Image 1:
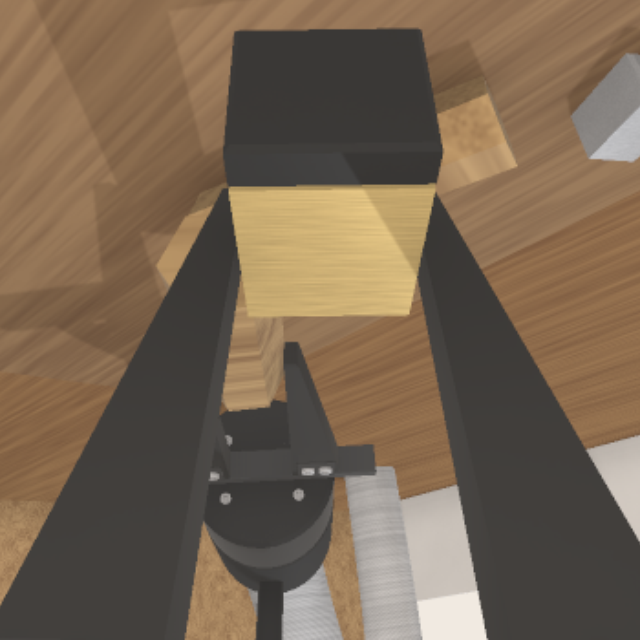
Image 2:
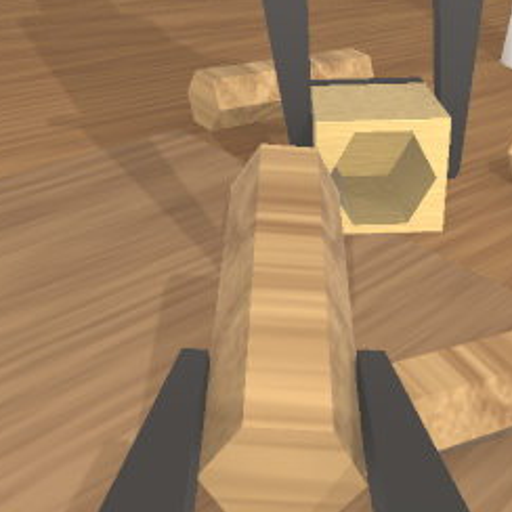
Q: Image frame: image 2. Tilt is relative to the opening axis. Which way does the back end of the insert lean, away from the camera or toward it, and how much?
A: Away from the camera, 9 degrees.

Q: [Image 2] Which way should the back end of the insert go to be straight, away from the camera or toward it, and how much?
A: Toward the camera, 9 degrees.

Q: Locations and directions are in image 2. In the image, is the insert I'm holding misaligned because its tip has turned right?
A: Yes

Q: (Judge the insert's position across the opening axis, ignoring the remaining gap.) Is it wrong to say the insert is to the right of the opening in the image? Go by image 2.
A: Yes

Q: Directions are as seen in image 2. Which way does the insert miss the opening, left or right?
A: left

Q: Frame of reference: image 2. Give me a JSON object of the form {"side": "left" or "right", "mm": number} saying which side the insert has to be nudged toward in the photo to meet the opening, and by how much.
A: {"side": "right", "mm": 26.6}

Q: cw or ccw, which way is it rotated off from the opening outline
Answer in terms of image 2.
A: cw

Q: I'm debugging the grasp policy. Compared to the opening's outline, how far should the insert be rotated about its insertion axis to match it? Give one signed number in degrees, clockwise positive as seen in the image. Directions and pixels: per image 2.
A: -6°

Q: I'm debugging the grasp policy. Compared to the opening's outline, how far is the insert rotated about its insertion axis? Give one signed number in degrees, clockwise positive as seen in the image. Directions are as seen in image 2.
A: 6°
